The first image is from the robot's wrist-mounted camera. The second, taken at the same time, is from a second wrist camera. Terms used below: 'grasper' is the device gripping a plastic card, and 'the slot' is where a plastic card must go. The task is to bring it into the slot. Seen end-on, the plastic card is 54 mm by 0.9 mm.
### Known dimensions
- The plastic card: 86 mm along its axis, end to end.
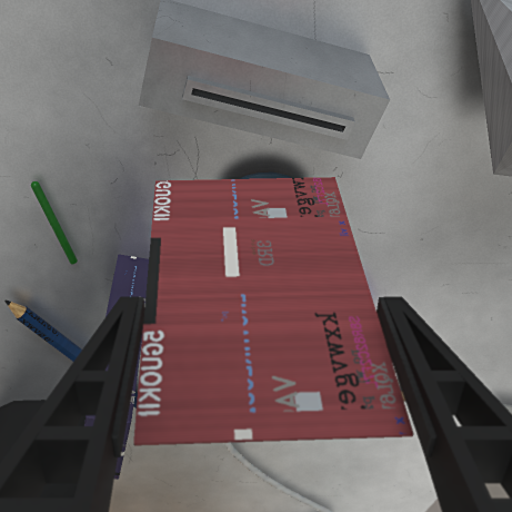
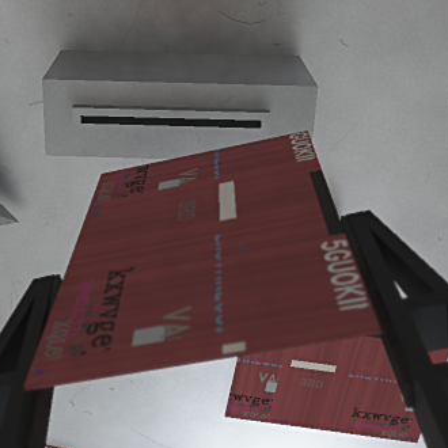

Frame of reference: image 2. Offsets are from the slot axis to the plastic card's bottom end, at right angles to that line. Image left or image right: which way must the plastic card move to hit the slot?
Image left
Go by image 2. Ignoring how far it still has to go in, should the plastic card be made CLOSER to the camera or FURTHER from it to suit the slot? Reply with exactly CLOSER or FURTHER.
FURTHER
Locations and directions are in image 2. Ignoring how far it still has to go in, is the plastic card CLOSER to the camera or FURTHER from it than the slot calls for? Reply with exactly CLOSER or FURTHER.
CLOSER
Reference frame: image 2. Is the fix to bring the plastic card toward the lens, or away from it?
Away from the lens, 4.5 mm.
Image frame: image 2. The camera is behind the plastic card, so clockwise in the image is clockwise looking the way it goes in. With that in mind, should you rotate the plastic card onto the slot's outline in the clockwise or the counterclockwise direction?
Rotate it in the clockwise direction.
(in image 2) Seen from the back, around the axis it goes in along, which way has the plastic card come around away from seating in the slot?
Counterclockwise
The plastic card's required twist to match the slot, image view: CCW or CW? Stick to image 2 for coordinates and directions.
CW
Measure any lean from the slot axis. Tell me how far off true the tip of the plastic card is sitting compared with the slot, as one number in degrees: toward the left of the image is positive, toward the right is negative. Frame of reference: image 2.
-2°
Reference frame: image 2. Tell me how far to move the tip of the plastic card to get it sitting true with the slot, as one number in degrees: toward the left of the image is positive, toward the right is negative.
2°
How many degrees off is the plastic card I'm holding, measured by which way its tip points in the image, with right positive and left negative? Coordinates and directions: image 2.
2°
